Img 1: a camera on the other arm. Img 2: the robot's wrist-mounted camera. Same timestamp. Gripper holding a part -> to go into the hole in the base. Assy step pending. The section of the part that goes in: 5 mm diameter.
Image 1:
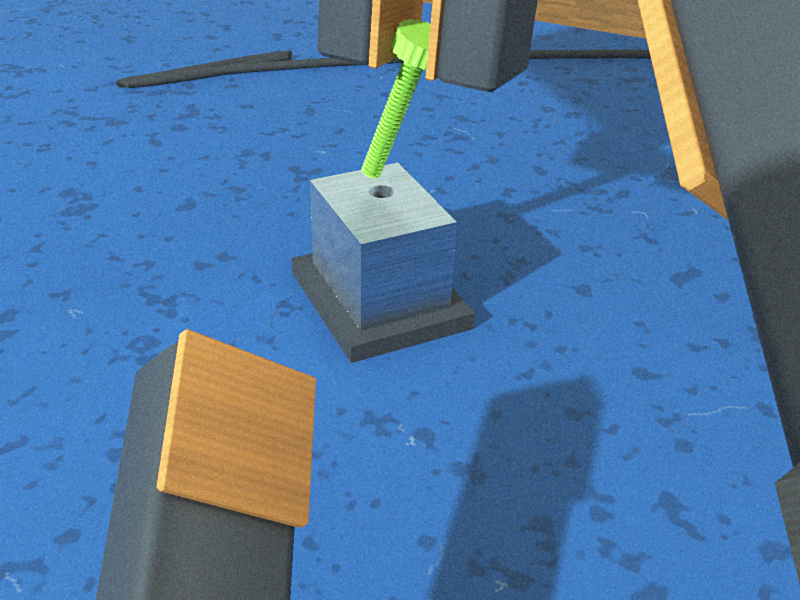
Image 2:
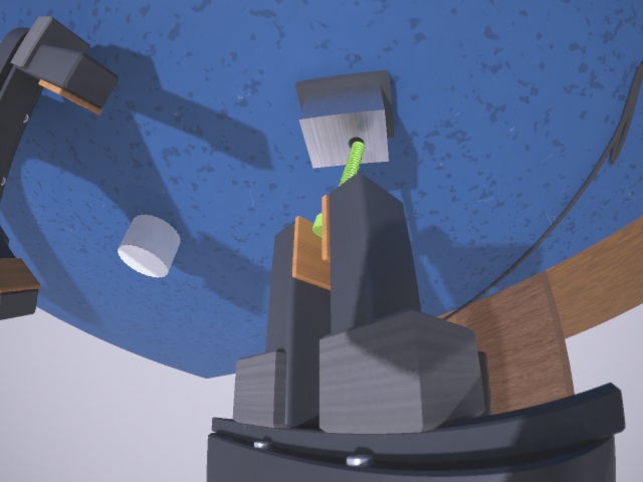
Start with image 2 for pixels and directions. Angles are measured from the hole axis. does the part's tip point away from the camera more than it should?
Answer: no

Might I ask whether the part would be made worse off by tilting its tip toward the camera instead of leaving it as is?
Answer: Yes

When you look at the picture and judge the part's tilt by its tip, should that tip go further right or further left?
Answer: The tip should go further left.

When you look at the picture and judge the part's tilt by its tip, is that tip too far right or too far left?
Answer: The tip is too far right.

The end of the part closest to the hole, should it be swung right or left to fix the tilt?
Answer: It should be swung left.

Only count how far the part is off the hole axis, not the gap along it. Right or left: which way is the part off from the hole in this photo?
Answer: It's off to the right.

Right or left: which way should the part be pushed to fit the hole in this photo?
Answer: It should be pushed to the left.

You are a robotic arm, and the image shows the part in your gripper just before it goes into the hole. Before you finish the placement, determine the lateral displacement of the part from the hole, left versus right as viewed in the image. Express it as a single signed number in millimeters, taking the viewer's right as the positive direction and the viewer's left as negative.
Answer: +1 mm

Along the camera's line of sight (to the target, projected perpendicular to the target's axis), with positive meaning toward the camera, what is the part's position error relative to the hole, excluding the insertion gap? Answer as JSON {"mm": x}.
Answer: {"mm": 2}

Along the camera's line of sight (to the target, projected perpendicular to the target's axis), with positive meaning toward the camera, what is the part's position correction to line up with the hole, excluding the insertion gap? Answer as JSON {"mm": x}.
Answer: {"mm": -2}
